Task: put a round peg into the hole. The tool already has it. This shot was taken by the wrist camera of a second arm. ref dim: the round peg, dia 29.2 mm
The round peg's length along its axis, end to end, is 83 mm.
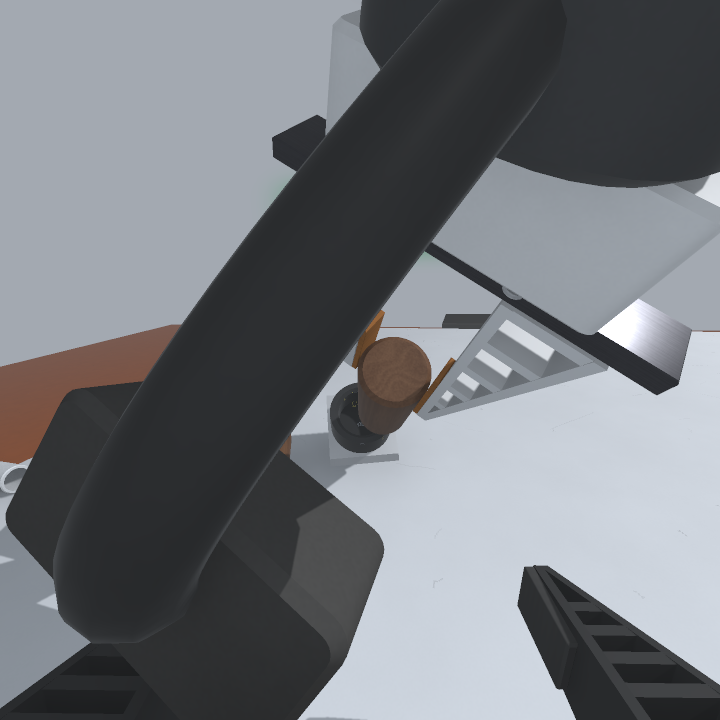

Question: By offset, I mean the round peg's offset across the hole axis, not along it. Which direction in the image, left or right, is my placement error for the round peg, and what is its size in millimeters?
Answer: Right, 12.1 mm
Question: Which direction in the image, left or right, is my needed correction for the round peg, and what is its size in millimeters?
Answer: Left, 12.1 mm
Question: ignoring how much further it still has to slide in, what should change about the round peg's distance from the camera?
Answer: make it farther
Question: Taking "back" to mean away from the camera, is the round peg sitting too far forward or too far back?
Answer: too far forward
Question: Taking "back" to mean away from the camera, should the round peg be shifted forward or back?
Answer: back
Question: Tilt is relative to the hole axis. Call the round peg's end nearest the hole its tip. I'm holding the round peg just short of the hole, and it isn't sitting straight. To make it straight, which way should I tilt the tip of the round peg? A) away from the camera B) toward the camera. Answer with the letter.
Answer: B
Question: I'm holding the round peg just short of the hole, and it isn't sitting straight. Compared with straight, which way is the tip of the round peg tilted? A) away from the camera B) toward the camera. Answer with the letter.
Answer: A
